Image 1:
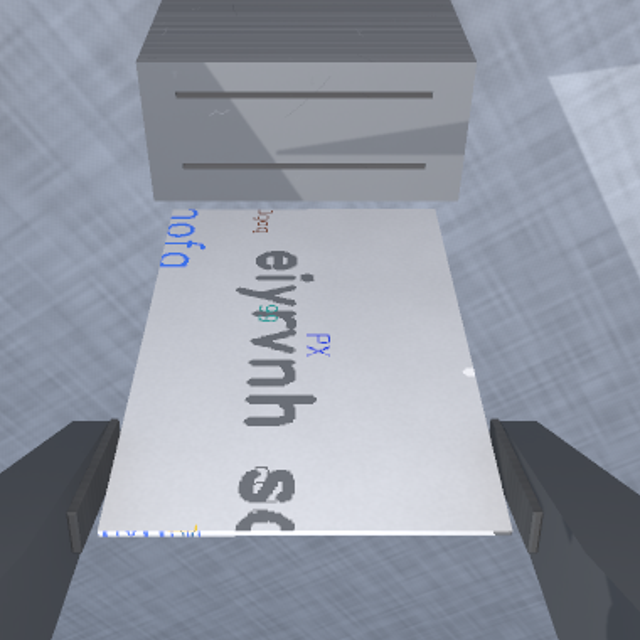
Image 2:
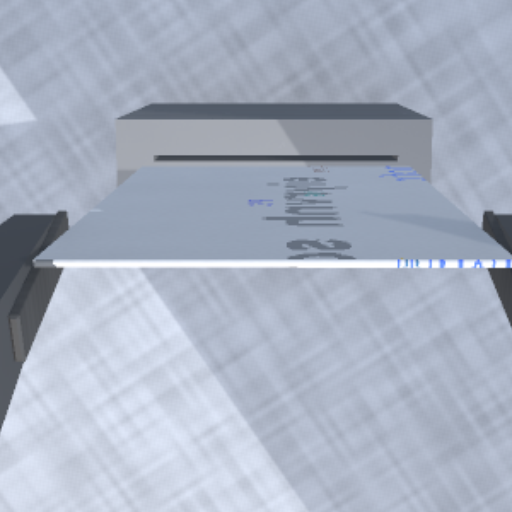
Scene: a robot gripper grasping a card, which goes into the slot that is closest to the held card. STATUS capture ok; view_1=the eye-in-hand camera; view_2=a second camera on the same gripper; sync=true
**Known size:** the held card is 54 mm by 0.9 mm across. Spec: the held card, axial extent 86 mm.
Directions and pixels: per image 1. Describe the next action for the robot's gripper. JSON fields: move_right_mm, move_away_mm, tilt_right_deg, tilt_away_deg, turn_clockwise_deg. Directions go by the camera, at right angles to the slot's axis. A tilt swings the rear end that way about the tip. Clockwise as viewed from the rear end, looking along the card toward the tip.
{"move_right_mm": 0.0, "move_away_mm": -0.2, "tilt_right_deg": 0, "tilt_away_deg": 0, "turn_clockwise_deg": 0}
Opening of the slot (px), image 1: (304, 166)
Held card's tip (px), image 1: (304, 210)
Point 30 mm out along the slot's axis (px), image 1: (304, 234)
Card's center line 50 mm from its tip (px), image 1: (304, 361)
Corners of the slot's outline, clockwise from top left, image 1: (186, 163), (421, 163), (421, 168), (187, 168)
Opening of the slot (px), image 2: (275, 158)
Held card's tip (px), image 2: (276, 168)
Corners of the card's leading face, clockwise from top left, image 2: (149, 166), (402, 166), (402, 170), (149, 170)
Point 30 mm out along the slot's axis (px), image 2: (276, 175)
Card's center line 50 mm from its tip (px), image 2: (275, 209)
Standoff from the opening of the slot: 20 mm
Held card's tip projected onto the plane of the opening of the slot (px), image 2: (276, 157)
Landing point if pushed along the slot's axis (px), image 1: (304, 166)

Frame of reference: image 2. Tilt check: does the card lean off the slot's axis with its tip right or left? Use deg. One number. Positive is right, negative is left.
0
